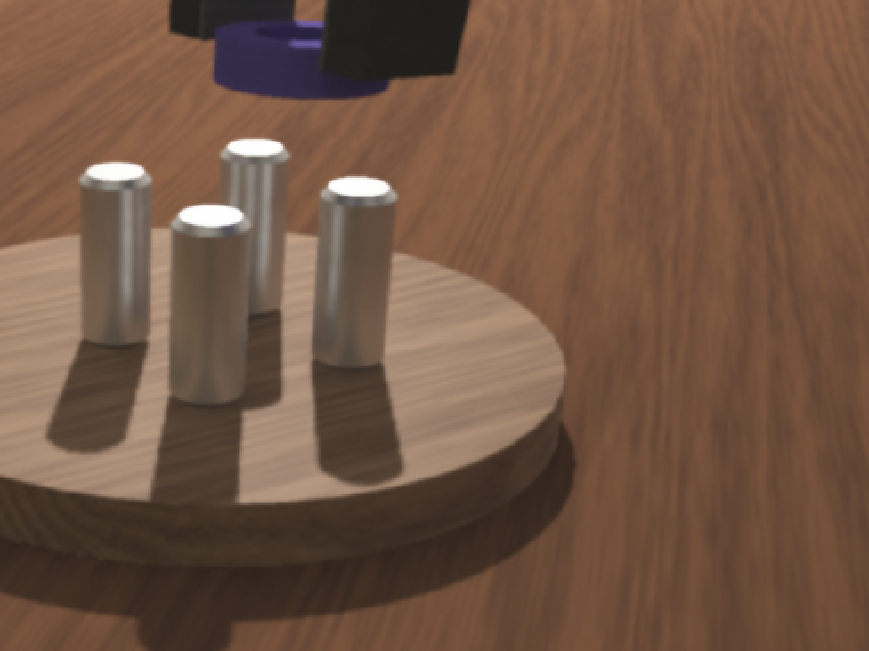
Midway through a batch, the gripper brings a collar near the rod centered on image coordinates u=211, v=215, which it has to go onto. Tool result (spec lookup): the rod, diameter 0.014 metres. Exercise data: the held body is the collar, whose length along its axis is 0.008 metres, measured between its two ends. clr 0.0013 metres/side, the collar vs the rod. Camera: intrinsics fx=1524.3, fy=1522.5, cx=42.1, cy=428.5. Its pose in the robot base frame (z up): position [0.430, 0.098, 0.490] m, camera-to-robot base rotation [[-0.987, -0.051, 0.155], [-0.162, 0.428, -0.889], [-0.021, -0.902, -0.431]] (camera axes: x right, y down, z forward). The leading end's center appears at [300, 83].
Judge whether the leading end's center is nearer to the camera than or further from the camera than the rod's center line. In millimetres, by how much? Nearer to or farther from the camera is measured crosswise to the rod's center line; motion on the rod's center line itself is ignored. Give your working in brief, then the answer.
Leading end at [300, 83], rod at [211, 215]
Gap along the axis ≈ 22.9 mm
Pushed straight on, it lands at [293, 213]
Its miss has a component of 4.0 px further from the camera
Scale that way ≈ 1.72 px/mm
Offset = 4.0 / 1.72 = 2.3 mm
Answer: further, 2.3 mm
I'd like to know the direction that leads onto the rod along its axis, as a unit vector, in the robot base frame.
[0.00, 0.00, -1.00]
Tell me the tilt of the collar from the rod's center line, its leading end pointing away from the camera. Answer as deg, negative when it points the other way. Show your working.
Leading end at [300, 83]
10 mm back along its center line: [305, 23]
If it were straight, that would be at [303, 23]
The difference has a component of 0.5 px further from the camera
At about 1.15 px/mm, that's 0.5 / 1.15 = 0.4 mm
Its top leans asin(0.4 / 10) = 2° that way, so its leading end points nearer to the camera
Answer: -2
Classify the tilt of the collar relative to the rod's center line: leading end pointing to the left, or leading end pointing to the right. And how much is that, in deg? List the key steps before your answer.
Leading end at [300, 83]
10 mm back along its center line: [305, 23]
If it were straight, that would be at [303, 23]
The difference has a component of 1.9 px to the right
At about 6.05 px/mm, that's 1.9 / 6.05 = 0.3 mm
Its top leans asin(0.3 / 10) = 2° that way, so its leading end points to the left
Answer: left, 2°
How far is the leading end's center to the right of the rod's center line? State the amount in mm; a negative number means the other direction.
14.4
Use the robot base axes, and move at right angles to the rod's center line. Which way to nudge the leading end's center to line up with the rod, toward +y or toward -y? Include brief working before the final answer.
Move to the right ≈ -14.4 mm, along [-1.00, -0.03, 0.00]
Move further from the camera ≈ -2.4 mm, along [0.03, -1.00, 0.00]
y: -14.4 × -0.03 + -2.4 × -1.0 = 2.8 mm
Answer: +y
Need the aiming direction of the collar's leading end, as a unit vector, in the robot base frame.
[0.03, 0.05, -1.00]
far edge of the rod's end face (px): [212, 206]
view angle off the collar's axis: 80°
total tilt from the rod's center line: 3°
